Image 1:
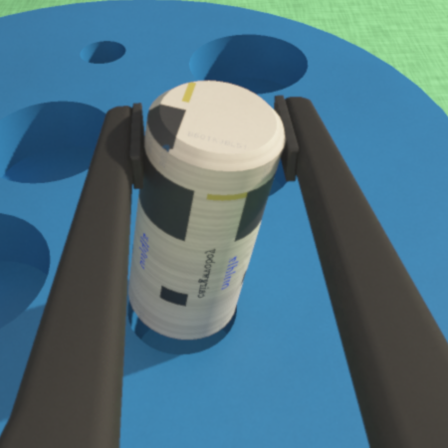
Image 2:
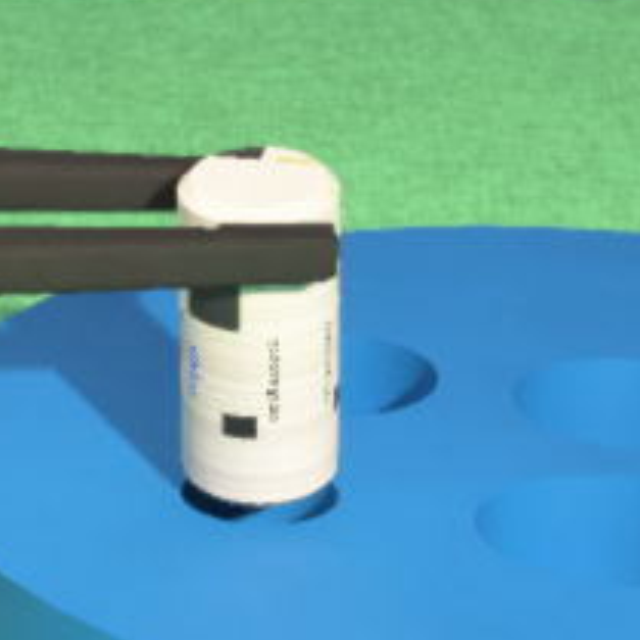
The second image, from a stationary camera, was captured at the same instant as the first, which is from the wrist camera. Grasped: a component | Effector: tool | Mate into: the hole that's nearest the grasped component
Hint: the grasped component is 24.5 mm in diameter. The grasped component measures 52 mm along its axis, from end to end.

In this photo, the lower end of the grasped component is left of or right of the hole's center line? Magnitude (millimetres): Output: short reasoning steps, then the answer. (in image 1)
Tip at (181, 296), hole at (182, 307)
Gap along the axis ≈ 3.7 mm
Pushed straight in, it lands at (182, 307)
Its miss has a component of 0.2 px right
Scale that way ≈ 4.32 px/mm
Offset = 0.2 / 4.32 = 0.0 mm
=> 0.0 mm
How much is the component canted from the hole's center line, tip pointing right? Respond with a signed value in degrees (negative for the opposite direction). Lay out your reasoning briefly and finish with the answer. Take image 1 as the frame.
Tip at (181, 296)
50 mm back along its center line: (216, 125)
If it were straight, that would be at (169, 117)
The difference has a component of 45.5 px right
At about 5.64 px/mm, that's 45.5 / 5.64 = 8.1 mm
Its rear end leans asin(8.1 / 50) = 9° that way, so its tip points left
=> -9
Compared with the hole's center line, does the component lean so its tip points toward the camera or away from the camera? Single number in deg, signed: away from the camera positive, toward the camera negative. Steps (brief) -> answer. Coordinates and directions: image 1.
If it were straight, the component would be seen about 39° from end-on
It's seen about 37° from end-on
Its rear end leans 39 - 37 = 2° toward the camera, so its tip points away from the camera
=> 2
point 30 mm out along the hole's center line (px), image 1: (175, 213)
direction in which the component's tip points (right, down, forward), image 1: [-0.11, 0.76, 0.65]
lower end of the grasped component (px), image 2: (260, 472)
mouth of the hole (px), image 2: (259, 493)
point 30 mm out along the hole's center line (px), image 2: (265, 316)
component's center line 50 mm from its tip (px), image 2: (258, 191)
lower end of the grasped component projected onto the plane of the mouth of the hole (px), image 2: (259, 493)
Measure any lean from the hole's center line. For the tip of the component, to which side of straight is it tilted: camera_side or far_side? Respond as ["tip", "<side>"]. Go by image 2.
["tip", "far_side"]
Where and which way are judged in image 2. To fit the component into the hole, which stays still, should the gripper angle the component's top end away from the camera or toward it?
Angle the top end 10 degrees away from the camera.
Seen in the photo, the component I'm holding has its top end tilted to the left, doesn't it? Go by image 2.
Yes
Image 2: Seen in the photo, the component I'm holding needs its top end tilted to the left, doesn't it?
No
